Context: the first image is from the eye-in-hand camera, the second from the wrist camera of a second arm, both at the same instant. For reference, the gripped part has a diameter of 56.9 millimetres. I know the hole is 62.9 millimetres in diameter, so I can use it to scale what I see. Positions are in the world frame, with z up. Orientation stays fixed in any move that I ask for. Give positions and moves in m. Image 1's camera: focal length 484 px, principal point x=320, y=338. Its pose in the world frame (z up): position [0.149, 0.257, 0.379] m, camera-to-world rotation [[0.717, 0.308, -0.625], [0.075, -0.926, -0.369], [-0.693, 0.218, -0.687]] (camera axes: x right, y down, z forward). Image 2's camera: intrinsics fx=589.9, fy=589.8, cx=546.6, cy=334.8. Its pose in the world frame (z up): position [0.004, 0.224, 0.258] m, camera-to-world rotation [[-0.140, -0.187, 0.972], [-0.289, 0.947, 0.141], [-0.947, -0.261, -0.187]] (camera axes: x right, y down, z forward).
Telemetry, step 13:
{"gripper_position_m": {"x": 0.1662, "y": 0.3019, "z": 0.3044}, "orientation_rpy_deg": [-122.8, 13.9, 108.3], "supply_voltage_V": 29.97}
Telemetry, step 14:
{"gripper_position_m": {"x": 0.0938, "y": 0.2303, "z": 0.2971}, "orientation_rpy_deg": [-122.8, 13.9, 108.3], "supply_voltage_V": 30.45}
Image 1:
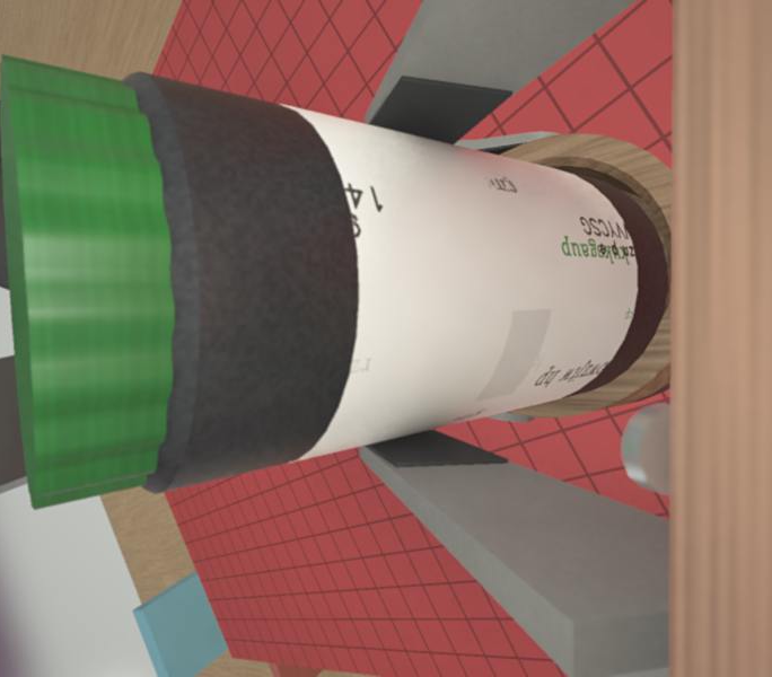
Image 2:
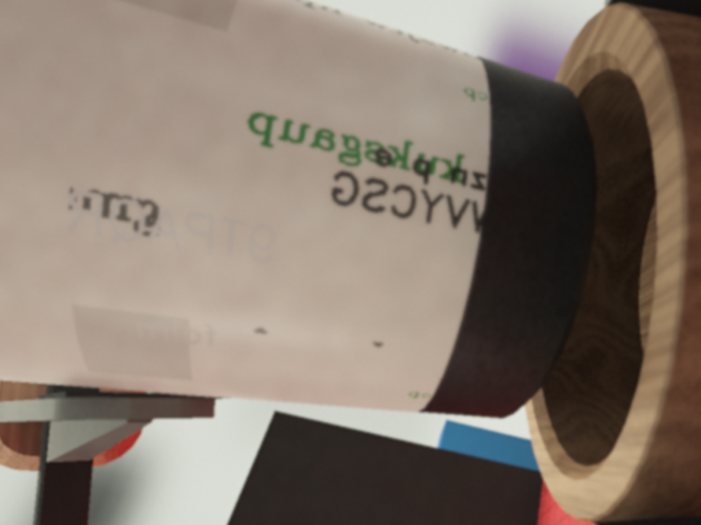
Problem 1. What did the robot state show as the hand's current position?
{"x": 0.0938, "y": 0.2303, "z": 0.2971}

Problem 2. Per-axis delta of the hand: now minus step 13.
{"x": -0.0724, "y": -0.0716, "z": -0.0073}
